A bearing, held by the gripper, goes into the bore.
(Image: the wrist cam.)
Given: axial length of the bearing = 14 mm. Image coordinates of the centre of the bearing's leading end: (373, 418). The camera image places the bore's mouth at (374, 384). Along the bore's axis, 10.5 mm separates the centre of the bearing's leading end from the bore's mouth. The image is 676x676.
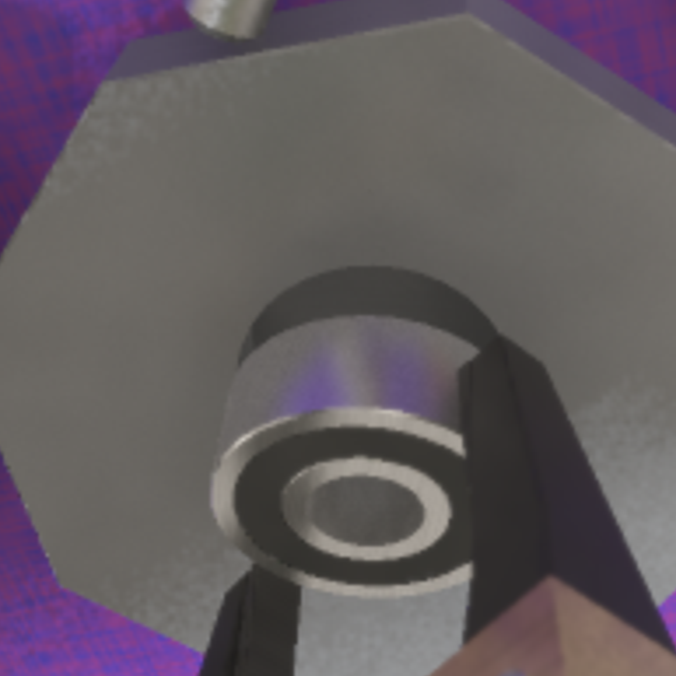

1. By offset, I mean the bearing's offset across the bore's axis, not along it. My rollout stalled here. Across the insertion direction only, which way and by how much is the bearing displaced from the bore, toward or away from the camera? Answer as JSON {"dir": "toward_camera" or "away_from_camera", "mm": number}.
{"dir": "toward_camera", "mm": 2}
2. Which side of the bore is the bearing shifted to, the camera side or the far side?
The camera side, 2 mm.
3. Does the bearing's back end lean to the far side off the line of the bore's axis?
Yes
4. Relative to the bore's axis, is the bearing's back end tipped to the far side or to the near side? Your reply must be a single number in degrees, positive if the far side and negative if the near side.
13
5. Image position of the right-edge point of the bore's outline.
(511, 394)
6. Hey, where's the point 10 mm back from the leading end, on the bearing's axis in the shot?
(368, 483)
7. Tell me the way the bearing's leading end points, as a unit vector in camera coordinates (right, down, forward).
[0.05, -0.63, 0.77]
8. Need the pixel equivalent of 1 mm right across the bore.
7.4
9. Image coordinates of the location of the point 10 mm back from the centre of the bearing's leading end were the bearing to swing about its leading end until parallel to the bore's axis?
(370, 469)
